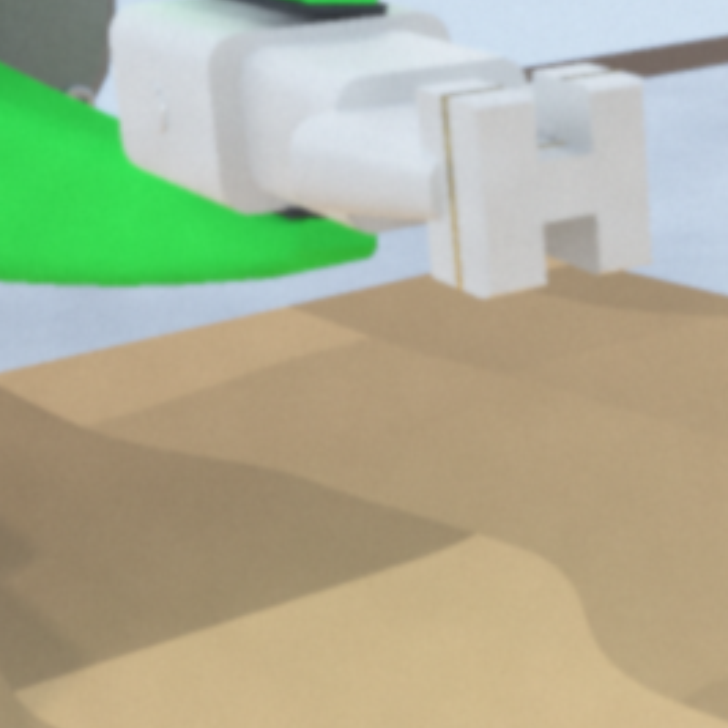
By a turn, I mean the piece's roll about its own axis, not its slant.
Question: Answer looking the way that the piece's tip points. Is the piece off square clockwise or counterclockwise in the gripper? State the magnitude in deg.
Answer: Clockwise, 7°
